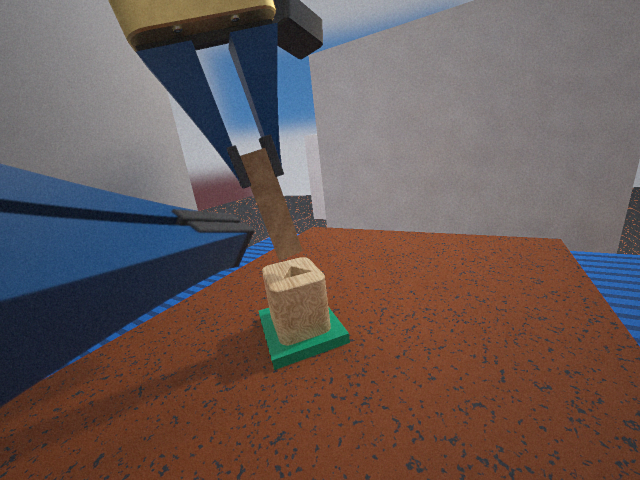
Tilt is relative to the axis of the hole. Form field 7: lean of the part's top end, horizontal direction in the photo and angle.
Left, 10°
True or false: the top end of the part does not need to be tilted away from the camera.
False
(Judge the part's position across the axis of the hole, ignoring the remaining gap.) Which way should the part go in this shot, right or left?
It should go right.
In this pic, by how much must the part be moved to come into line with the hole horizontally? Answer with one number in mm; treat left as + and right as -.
-2.6 mm
